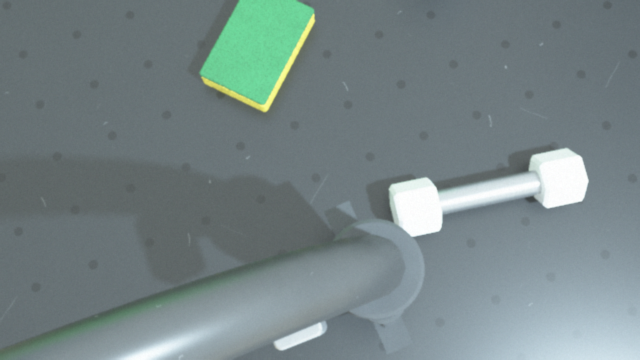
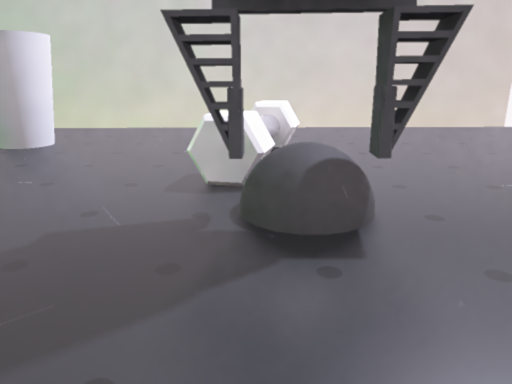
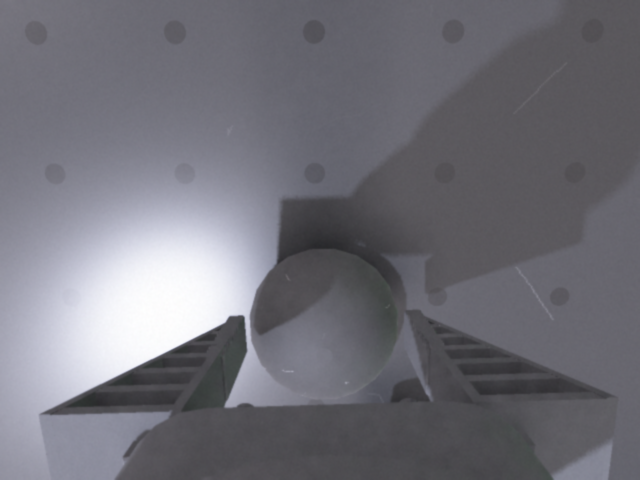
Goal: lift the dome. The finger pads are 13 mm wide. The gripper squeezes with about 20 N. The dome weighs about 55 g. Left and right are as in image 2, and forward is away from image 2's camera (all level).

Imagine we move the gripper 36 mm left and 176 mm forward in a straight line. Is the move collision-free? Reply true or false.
false
